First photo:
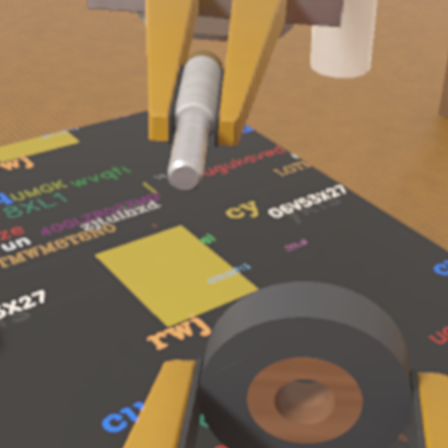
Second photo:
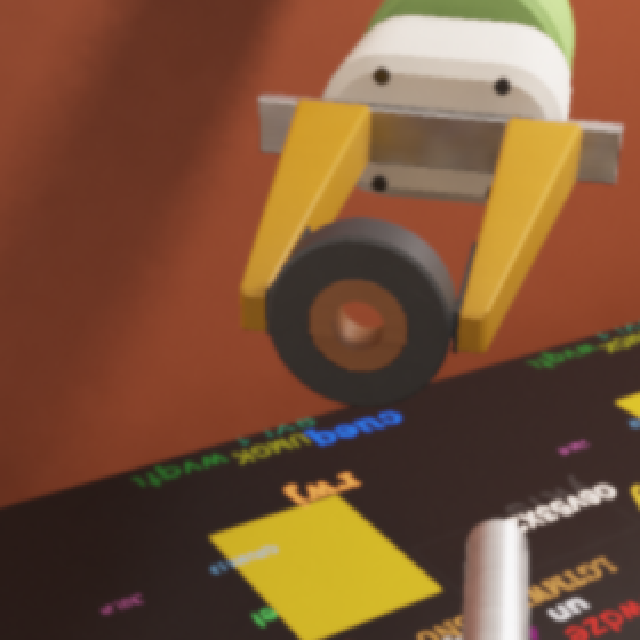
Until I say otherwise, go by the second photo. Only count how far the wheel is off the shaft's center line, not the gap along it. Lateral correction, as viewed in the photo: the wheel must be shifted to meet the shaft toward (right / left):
Right

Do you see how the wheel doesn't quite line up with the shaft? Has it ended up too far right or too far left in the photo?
It's ended up too far left.

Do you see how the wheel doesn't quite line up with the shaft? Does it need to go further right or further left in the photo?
It needs to go further right.

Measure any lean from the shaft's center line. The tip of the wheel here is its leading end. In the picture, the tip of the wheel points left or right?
left

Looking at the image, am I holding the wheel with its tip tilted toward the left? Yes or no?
Yes

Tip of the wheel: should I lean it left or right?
Right.
